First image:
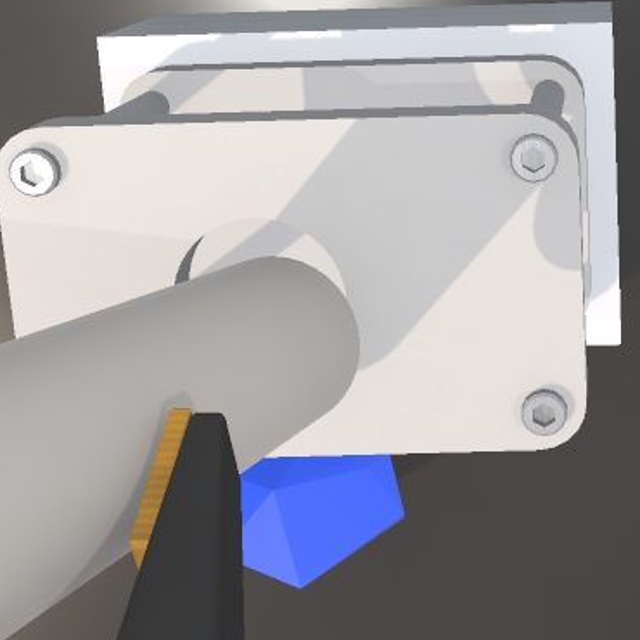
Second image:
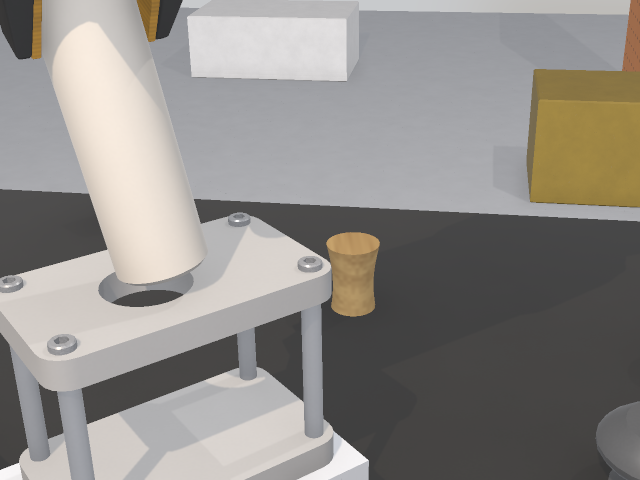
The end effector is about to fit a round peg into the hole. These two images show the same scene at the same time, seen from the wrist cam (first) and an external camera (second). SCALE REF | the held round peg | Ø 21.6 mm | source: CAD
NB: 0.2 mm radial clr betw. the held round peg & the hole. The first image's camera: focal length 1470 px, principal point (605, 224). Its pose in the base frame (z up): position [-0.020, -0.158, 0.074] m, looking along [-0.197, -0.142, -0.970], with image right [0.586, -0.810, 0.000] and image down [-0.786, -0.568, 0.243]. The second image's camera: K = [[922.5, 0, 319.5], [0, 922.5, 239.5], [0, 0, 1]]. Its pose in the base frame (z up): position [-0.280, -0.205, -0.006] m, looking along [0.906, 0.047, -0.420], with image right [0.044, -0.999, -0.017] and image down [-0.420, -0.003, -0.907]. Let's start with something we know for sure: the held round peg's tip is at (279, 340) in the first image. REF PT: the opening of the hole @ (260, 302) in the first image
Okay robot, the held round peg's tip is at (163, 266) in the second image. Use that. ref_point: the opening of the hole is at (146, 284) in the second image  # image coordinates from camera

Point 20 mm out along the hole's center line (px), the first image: (220, 353)
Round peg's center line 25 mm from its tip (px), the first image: (195, 383)
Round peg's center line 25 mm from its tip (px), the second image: (132, 165)
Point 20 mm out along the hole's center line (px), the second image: (137, 205)
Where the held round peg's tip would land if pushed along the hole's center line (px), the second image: (165, 285)
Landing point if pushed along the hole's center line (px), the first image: (288, 328)
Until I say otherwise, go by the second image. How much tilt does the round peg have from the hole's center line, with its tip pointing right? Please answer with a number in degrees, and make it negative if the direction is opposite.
10.7
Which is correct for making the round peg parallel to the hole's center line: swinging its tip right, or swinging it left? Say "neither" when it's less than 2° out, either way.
Left
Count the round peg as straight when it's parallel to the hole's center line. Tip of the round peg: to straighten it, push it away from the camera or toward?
Away
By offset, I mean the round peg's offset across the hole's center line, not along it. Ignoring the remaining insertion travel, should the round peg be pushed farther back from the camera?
Yes.
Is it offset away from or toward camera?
Toward
